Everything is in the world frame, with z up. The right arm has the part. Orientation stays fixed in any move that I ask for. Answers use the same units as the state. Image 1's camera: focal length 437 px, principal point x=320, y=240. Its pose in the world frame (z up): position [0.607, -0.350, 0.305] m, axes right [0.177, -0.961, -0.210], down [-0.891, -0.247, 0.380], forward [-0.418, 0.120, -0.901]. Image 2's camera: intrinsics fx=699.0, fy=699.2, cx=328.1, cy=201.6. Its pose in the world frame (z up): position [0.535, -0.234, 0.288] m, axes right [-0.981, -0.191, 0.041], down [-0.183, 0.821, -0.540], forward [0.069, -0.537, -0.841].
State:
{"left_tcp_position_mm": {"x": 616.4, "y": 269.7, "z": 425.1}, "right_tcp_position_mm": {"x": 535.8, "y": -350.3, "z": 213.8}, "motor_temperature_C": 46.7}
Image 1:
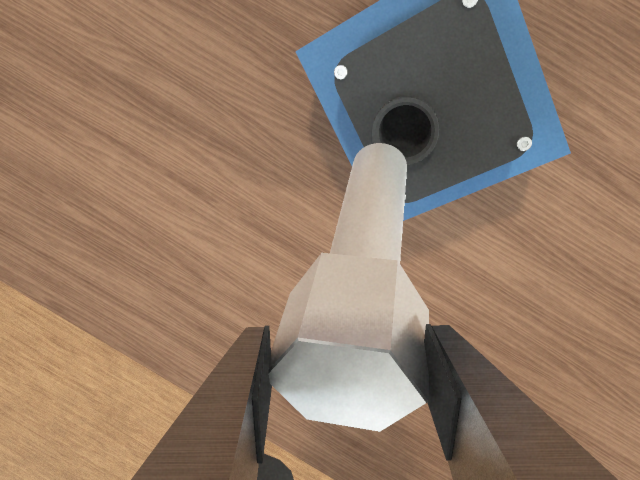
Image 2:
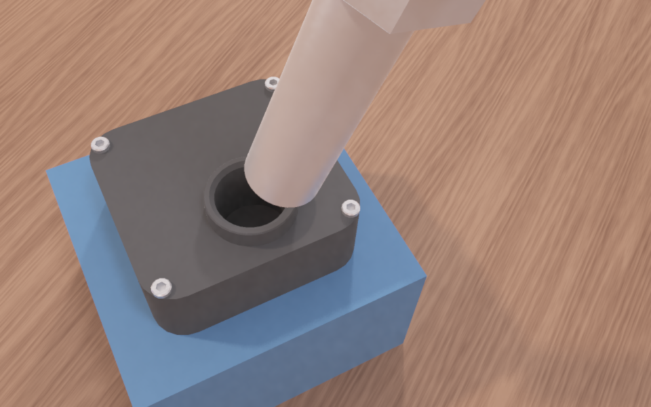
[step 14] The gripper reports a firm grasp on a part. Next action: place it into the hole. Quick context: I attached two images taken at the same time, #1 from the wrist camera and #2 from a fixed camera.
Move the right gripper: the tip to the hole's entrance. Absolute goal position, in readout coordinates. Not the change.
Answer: {"x": 548.1, "y": -356.8, "z": 189.9}
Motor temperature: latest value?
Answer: 46.7 C
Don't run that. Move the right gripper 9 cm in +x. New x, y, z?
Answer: {"x": 625.8, "y": -350.3, "z": 213.8}
